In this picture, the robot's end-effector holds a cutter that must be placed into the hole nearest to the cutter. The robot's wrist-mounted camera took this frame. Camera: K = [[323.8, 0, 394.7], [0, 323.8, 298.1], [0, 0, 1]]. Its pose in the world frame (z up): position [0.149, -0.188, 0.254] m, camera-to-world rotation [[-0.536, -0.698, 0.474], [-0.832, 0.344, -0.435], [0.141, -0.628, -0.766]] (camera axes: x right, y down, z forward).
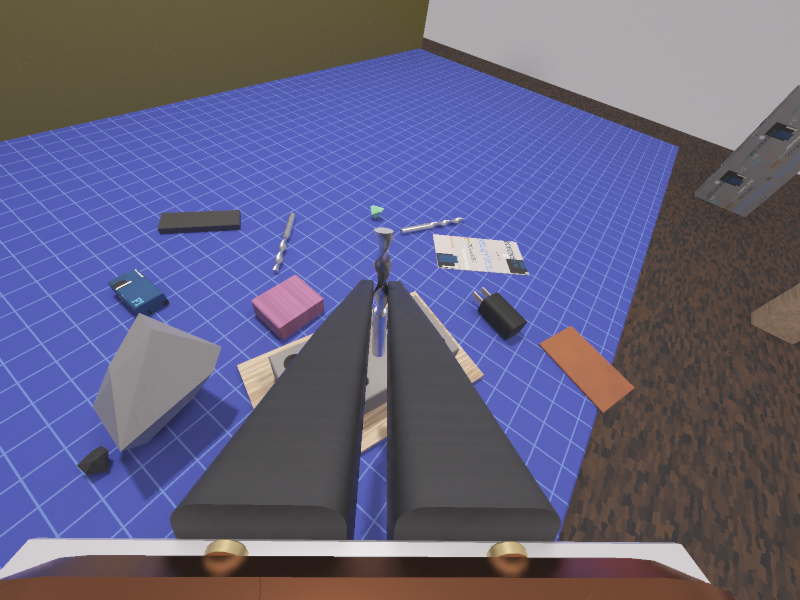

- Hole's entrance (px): (363, 381)
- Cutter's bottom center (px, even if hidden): (378, 352)
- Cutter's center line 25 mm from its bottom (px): (379, 329)
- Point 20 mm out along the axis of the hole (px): (364, 368)
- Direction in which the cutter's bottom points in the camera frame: [-0.06, 0.64, 0.77]
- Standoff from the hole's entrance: 44 mm
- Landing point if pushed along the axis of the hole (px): (372, 383)
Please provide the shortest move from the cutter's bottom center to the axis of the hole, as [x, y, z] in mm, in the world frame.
[4.5, 5.0, 0.0]
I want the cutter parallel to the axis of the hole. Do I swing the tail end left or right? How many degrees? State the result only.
5° right
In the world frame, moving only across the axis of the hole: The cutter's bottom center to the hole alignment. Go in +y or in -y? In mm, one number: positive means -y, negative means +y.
-5
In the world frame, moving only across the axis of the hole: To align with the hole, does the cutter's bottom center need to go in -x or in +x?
+x
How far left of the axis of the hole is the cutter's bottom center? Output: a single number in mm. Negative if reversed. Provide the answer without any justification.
-7
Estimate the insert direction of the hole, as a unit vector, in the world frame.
[0.00, 0.00, -1.00]
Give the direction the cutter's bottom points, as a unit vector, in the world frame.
[-0.05, -0.06, -1.00]
